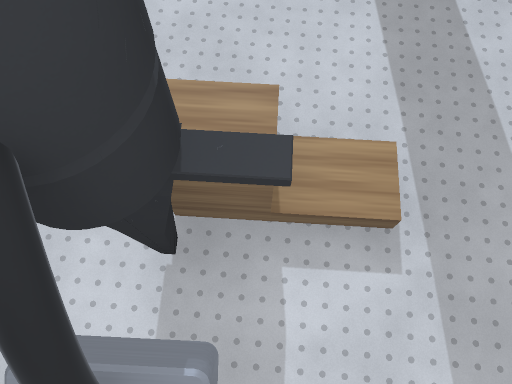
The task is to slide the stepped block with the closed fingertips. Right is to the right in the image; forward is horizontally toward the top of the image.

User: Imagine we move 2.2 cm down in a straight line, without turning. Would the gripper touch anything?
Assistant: Yes
